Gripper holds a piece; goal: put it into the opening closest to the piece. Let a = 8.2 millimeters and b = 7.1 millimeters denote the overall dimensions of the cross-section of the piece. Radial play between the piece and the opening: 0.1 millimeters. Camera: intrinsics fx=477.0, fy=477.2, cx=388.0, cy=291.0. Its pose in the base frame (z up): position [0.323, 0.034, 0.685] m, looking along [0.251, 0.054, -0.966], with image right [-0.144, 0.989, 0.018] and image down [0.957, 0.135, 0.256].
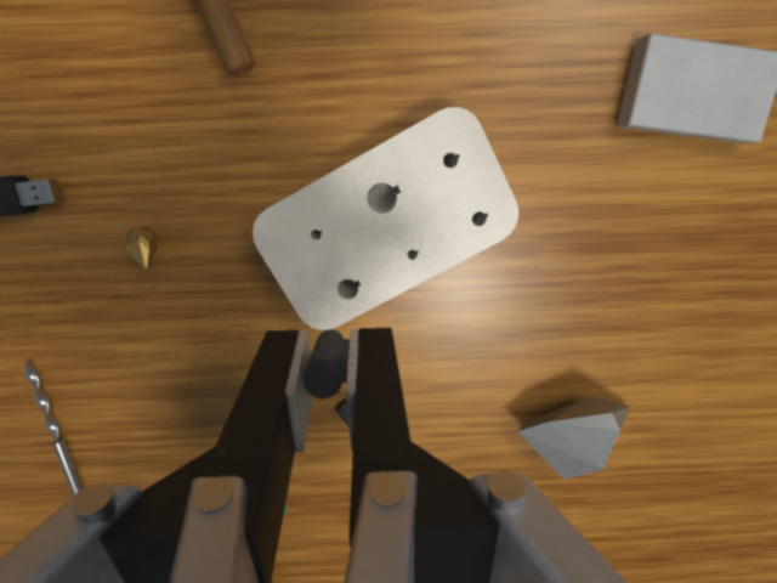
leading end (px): (330, 343)
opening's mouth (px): (347, 289)
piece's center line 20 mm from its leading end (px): (326, 361)
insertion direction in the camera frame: [-0.02, -0.26, 0.97]
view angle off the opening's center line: 15 deg
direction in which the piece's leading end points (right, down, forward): [-0.08, -0.08, 0.99]

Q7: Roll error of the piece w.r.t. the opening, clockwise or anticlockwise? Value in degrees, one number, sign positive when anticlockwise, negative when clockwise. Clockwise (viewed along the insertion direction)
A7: -27

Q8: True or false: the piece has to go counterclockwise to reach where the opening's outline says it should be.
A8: True.

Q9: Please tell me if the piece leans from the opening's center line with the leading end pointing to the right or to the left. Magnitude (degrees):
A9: 1 deg left

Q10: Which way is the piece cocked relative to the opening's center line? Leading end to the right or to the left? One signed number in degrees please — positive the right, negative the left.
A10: -1

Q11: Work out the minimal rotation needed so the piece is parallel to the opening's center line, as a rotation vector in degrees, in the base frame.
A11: [2, 11, 0]

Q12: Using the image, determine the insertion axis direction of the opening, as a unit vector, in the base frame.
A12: [0.00, 0.00, -1.00]

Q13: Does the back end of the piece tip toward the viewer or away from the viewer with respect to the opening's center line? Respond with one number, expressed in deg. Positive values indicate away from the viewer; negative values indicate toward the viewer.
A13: -11

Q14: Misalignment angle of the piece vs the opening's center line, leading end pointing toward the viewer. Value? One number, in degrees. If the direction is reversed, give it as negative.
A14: -11
